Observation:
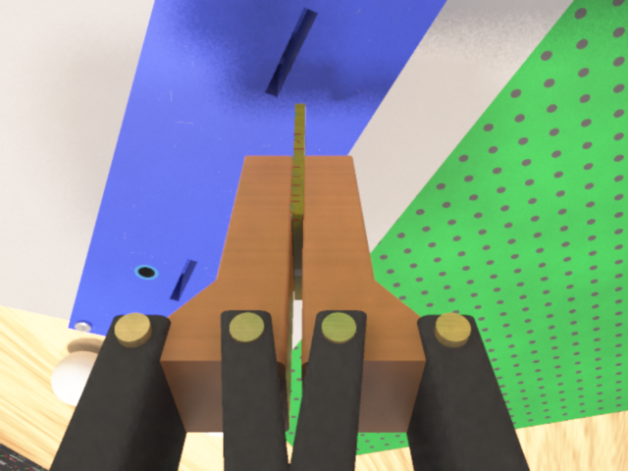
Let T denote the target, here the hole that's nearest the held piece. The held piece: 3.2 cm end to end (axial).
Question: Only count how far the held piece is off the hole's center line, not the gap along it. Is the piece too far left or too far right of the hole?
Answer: right
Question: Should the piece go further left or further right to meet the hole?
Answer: left
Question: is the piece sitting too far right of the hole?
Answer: yes
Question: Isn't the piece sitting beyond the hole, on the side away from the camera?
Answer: Yes
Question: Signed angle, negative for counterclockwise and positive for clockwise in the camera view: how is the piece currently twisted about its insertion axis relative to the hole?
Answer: -25°
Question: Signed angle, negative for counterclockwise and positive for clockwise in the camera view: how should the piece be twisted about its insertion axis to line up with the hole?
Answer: 25°
